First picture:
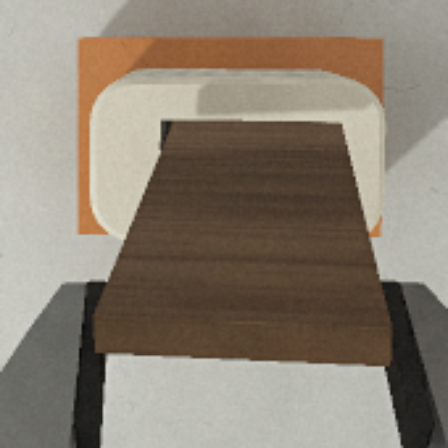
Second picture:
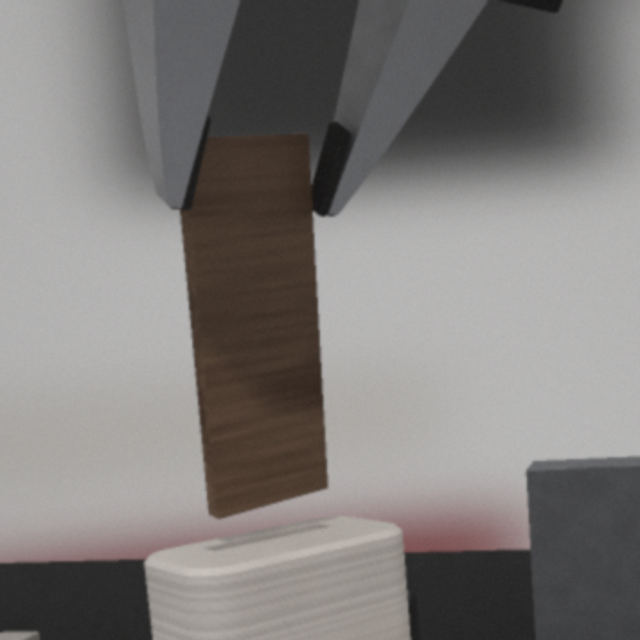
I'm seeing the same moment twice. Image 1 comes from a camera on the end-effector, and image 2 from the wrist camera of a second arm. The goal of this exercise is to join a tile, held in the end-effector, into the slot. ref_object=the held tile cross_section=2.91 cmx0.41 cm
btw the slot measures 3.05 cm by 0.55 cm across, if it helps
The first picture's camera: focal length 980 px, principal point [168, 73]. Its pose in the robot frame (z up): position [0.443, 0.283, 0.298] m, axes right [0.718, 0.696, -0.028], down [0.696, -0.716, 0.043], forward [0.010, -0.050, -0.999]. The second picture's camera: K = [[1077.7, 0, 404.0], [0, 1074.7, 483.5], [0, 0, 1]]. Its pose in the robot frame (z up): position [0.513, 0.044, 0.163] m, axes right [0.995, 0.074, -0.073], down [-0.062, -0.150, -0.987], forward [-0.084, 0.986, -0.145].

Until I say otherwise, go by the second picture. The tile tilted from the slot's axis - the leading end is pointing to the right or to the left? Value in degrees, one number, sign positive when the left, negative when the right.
+1

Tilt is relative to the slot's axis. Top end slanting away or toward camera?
toward

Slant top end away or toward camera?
away

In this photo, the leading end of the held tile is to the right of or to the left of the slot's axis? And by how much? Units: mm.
Right, 0.9 mm

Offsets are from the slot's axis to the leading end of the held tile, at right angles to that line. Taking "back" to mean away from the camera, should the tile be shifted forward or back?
forward

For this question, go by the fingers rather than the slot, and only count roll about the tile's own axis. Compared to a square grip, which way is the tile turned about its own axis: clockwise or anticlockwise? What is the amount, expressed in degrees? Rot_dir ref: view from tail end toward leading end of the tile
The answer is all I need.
Anticlockwise, 1 degree

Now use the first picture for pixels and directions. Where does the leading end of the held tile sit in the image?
[257, 131]

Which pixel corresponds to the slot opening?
[243, 135]

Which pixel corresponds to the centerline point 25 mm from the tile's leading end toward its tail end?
[253, 175]

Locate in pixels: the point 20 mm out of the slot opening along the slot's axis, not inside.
[249, 149]

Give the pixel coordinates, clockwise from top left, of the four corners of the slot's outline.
[160, 120], [327, 121], [326, 151], [160, 150]

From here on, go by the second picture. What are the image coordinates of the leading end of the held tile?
[270, 501]

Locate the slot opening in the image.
[269, 536]

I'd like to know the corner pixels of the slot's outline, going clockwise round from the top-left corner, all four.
[202, 548], [318, 523], [332, 526], [215, 551]

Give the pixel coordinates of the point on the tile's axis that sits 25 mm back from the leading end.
[262, 392]

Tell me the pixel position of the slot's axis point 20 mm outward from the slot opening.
[261, 447]

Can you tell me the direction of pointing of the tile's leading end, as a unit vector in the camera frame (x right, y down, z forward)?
[0.03, 0.95, 0.32]

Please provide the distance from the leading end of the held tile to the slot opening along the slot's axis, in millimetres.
7.5 mm

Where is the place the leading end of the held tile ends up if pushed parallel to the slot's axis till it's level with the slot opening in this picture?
[273, 534]

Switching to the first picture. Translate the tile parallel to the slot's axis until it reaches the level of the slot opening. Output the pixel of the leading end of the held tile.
[254, 127]

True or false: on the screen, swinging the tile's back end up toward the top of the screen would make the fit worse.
False

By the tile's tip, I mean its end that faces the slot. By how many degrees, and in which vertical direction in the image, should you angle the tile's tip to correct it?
9° down
